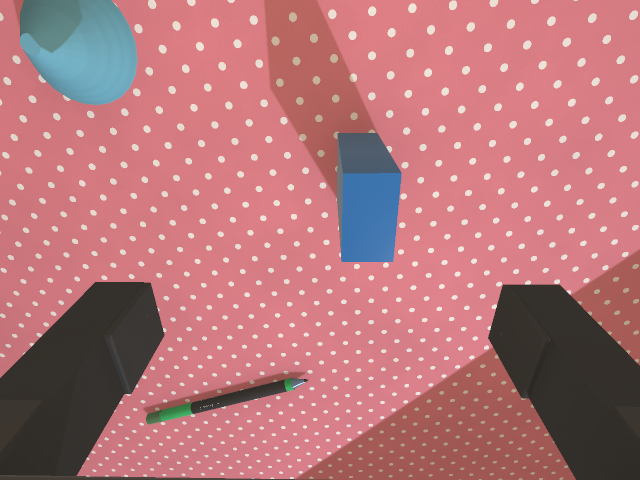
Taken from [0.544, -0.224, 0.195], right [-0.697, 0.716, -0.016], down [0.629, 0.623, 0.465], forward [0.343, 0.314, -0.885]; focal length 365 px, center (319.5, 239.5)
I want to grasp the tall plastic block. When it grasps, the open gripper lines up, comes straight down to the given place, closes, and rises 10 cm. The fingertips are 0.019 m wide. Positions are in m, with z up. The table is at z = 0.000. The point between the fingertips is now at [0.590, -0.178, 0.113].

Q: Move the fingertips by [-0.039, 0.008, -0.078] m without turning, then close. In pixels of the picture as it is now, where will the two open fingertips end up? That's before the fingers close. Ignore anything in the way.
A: [293, 159] and [508, 159]

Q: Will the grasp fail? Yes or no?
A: No
